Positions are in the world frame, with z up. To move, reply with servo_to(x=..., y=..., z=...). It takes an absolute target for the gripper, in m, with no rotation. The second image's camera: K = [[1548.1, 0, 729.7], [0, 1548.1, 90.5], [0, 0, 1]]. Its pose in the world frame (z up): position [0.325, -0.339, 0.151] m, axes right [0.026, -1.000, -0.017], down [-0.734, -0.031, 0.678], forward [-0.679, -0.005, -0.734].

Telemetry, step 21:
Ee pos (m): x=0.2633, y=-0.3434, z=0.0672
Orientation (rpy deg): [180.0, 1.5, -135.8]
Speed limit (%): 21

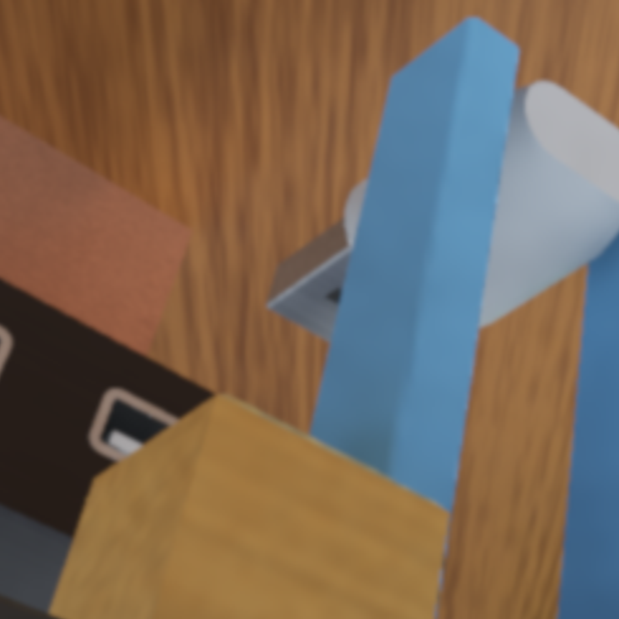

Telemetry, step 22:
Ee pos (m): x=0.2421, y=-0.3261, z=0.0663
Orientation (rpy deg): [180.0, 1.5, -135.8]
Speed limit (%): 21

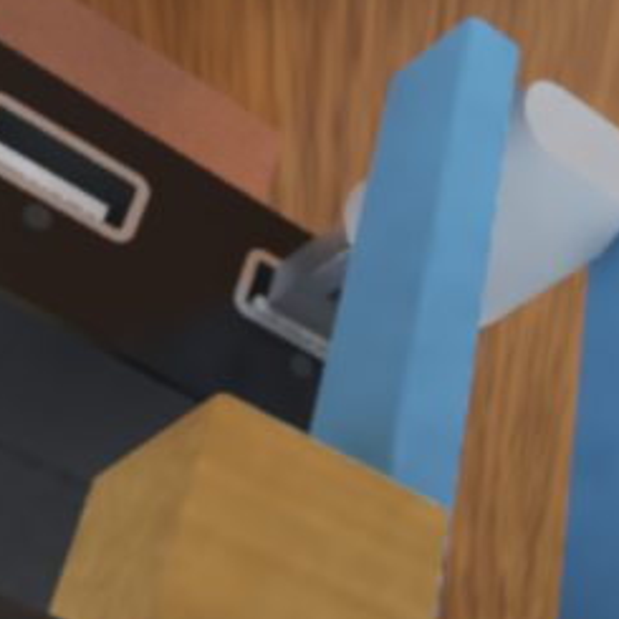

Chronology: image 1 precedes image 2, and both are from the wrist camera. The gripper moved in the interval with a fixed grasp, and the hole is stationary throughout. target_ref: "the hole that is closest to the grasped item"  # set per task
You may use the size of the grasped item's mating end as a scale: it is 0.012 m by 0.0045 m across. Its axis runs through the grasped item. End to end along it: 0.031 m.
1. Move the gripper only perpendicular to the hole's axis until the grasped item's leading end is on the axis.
servo_to(x=0.2427, y=-0.3255, z=0.0658)

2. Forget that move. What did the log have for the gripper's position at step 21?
x=0.2633, y=-0.3434, z=0.0672
